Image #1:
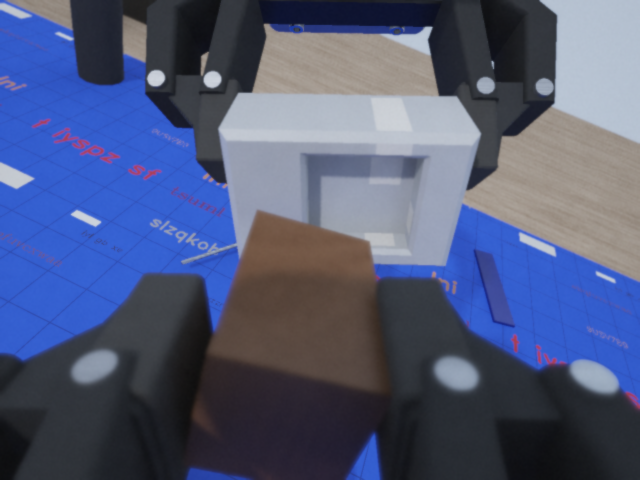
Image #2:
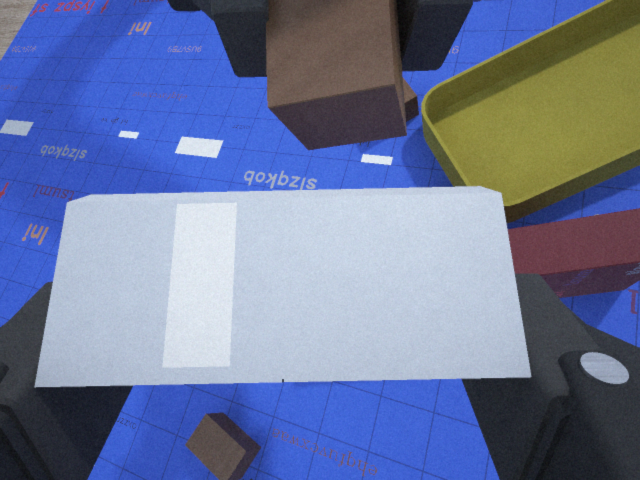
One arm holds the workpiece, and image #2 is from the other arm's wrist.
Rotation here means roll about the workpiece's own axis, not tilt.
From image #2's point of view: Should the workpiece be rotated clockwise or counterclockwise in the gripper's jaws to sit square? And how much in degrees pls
17° clockwise
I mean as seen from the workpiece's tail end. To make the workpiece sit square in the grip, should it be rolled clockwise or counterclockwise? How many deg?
17° counterclockwise
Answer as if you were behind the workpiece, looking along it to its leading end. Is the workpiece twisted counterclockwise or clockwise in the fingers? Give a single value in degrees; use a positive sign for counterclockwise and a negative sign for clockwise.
-17
